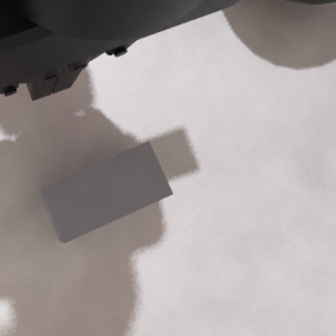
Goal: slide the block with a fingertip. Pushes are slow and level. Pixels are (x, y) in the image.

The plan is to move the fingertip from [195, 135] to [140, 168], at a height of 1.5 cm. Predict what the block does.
It slides along with almost no turn.
